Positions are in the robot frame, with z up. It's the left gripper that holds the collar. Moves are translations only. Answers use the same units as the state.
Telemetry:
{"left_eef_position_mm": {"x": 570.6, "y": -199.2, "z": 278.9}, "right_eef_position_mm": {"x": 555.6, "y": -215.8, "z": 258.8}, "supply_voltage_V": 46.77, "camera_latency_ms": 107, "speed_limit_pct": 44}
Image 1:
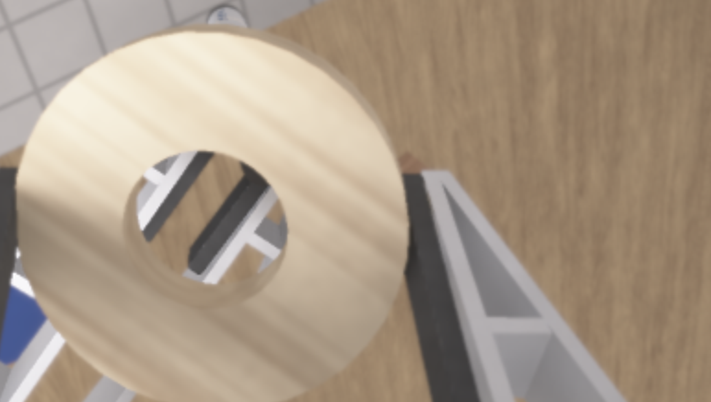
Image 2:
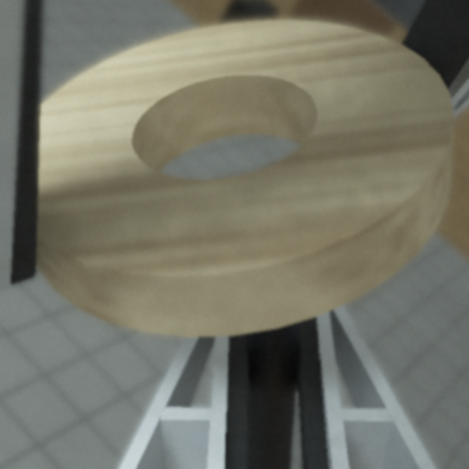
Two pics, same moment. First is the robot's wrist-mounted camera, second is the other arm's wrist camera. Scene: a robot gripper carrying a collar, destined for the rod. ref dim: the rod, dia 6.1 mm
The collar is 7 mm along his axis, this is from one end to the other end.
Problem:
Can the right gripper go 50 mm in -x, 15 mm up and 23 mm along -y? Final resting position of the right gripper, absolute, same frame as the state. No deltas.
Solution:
{"x": 505.6, "y": -238.8, "z": 273.8}

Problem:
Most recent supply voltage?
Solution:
46.77 V
